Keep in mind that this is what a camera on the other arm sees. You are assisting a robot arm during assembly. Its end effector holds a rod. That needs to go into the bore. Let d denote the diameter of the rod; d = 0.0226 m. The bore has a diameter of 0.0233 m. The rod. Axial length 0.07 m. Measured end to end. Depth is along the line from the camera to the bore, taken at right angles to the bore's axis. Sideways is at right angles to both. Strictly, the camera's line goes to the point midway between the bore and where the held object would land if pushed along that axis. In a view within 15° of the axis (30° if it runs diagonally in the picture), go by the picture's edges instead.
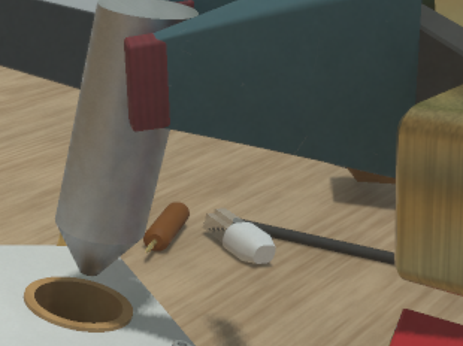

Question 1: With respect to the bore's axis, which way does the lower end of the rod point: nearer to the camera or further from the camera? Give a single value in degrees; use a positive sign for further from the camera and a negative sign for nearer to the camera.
0
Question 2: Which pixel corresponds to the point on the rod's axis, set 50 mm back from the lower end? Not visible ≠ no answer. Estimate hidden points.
(129, 89)
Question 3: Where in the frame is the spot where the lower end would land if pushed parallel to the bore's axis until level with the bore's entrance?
(83, 299)
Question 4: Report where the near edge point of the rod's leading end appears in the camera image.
(88, 275)
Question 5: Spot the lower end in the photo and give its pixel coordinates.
(89, 271)
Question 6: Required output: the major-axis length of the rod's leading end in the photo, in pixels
19 px
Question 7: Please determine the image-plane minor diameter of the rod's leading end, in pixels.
8 px
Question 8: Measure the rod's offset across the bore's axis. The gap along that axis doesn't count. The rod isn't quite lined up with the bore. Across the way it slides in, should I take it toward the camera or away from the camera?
toward
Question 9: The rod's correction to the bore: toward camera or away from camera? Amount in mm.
Toward camera, 1.5 mm.
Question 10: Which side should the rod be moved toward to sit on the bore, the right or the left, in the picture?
left
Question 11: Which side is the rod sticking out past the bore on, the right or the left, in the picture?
right
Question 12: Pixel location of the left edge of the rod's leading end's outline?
(79, 270)
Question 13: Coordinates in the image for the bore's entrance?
(78, 301)
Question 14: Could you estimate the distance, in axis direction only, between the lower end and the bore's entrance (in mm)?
8.4 mm
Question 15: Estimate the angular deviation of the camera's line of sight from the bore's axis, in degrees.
63 degrees
